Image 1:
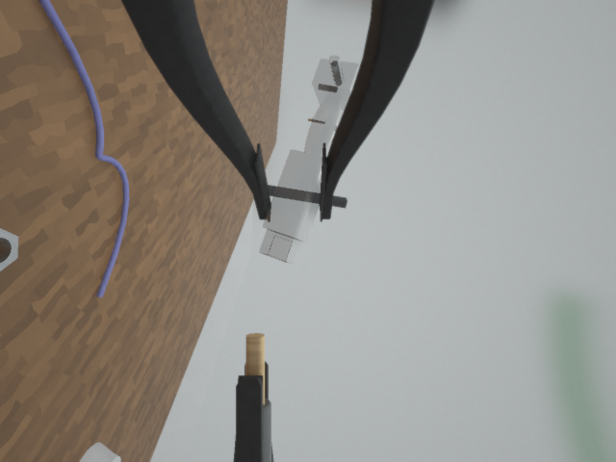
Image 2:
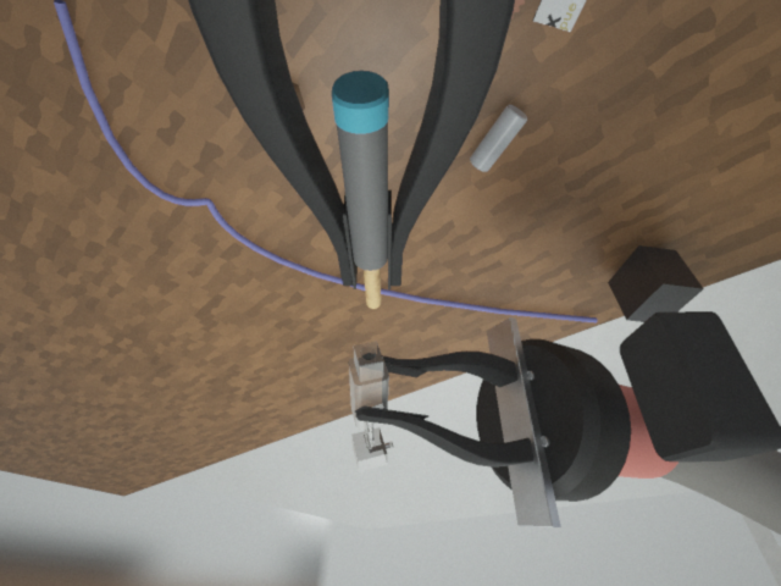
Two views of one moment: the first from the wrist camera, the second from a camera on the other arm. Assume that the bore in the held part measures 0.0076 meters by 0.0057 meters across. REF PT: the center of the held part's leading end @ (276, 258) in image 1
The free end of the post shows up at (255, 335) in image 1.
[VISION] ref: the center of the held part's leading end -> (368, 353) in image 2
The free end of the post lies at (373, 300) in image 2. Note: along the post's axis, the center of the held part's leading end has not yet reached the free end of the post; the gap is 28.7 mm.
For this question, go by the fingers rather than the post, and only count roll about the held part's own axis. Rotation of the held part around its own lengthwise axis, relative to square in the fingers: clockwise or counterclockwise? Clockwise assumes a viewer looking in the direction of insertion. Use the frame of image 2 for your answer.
clockwise
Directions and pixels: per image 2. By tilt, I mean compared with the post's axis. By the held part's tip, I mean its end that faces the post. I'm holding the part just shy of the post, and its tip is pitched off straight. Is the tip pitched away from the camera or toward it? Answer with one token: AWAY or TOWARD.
AWAY
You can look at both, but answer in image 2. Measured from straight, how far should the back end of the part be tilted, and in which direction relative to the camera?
19°, away from the camera
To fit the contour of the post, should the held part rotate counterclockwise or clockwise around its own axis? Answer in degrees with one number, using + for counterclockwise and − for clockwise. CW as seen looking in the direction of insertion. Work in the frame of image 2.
16
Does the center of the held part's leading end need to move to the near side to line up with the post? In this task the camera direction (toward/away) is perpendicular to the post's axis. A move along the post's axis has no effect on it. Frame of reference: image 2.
no
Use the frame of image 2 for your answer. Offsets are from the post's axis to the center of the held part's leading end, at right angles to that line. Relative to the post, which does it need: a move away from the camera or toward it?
away
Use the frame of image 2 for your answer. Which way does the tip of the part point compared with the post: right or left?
Right
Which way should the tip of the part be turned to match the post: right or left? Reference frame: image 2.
Left
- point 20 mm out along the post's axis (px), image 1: (255, 281)
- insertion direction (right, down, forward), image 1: [0.01, 1.00, -0.04]
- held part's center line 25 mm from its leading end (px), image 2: (368, 391)
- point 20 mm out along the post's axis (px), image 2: (375, 326)
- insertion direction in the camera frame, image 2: [0.00, -0.53, -0.85]
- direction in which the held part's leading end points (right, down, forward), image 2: [0.03, -0.79, -0.62]
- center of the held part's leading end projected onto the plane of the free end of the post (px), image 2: (364, 319)
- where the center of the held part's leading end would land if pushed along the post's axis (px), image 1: (276, 332)
